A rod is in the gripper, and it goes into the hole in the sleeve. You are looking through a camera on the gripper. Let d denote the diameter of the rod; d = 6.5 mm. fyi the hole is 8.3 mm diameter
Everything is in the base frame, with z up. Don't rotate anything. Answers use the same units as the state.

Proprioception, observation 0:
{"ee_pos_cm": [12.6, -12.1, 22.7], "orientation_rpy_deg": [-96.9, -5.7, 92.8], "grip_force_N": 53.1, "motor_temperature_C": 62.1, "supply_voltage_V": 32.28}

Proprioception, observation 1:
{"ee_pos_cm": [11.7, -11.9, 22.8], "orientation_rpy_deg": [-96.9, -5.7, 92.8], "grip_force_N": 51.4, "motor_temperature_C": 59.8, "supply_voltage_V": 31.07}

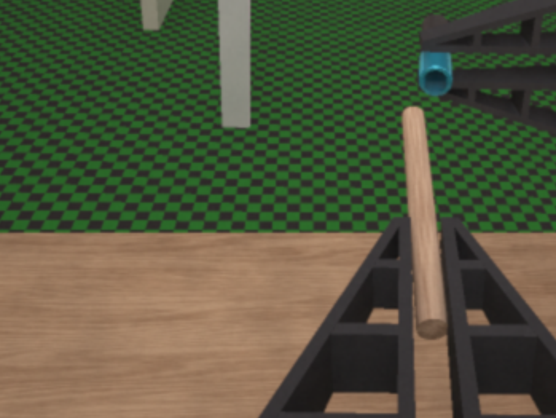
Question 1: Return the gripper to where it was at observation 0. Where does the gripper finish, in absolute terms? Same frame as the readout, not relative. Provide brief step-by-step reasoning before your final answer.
Now at [11.7, -11.9, 22.8]
Move by [0.9, -0.2, -0.1]
x: 11.7 + 0.9 = 12.6
y: -11.9 - 0.2 = -12.1
z: 22.8 - 0.1 = 22.7
=> [12.6, -12.1, 22.7]
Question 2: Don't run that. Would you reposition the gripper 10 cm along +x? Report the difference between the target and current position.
[10.0, 0.0, 0.0]
